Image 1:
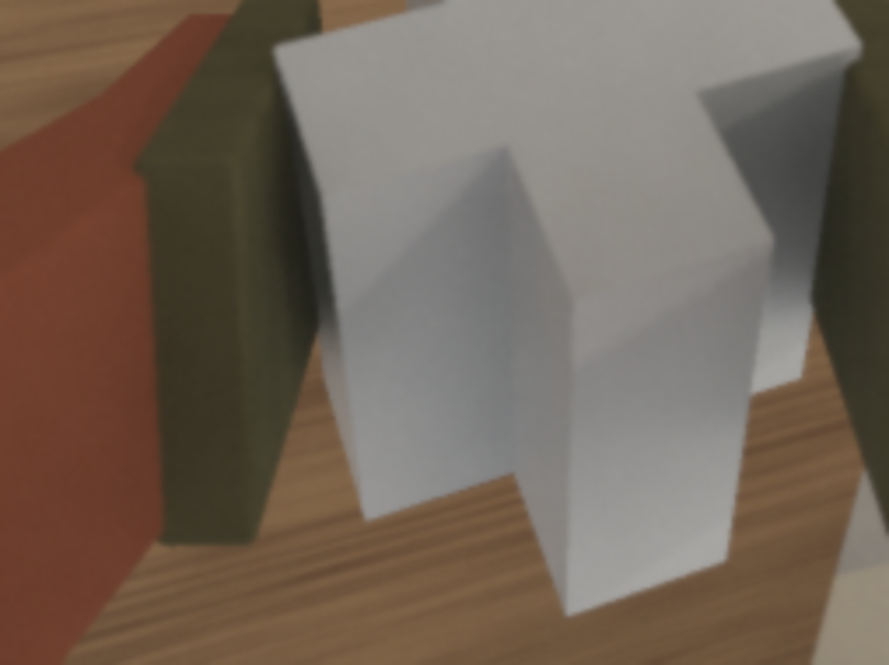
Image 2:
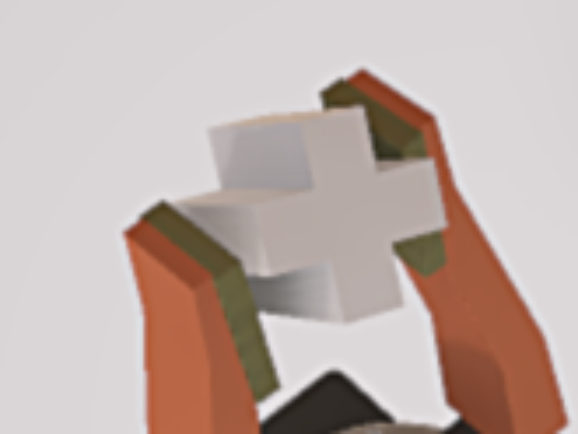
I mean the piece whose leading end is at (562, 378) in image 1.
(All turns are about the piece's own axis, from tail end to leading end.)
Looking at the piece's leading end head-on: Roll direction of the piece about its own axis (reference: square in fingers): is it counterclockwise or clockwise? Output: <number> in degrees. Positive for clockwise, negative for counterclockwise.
+19
